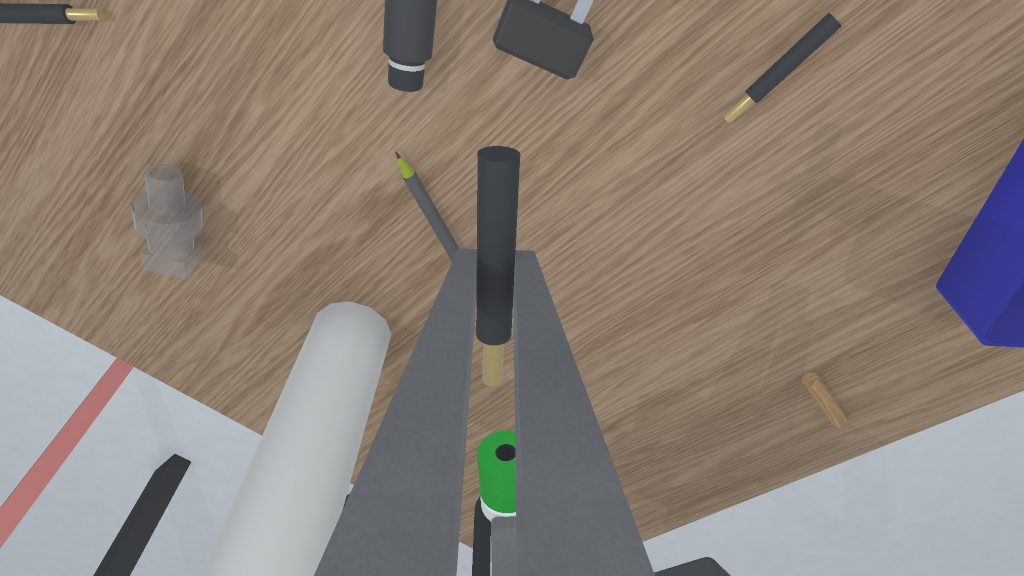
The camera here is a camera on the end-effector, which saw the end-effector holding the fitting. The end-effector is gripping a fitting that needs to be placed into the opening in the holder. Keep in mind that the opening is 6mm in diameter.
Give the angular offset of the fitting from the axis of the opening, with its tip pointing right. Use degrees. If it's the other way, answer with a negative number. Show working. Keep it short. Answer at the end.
Tip at (492, 380)
50 mm back along its center line: (497, 207)
If it were straight, that would be at (482, 207)
The difference has a component of 15.0 px right
At about 4.64 px/mm, that's 15.0 / 4.64 = 3.2 mm
Its rear end leans asin(3.2 / 50) = 4° that way, so its tip points left
=> -4
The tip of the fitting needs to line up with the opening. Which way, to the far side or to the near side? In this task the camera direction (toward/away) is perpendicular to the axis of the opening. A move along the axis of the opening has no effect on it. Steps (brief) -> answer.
Tip at (492, 380), opening at (506, 452)
Gap along the axis ≈ 26.3 mm
Pushed straight in, it lands at (496, 448)
Its miss has a component of 4.9 px to the far side
Scale that way ≈ 2.74 px/mm
Offset = 4.9 / 2.74 = 1.8 mm
=> near side
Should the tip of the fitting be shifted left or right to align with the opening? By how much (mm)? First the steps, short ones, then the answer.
Tip at (492, 380), opening at (506, 452)
Gap along the axis ≈ 26.3 mm
Pushed straight in, it lands at (496, 448)
Its miss has a component of 9.3 px left
Scale that way ≈ 3.5 px/mm
Offset = 9.3 / 3.5 = 2.7 mm
=> 2.7 mm right
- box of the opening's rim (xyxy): [495, 444, 516, 460]
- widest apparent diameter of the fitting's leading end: 20 px
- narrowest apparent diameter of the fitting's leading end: 14 px
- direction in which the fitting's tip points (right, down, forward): [-0.04, 0.83, 0.55]
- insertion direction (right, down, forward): [0.03, 0.83, 0.56]
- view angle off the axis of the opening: 41 deg
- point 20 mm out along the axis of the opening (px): (503, 401)
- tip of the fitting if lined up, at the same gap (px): (502, 384)
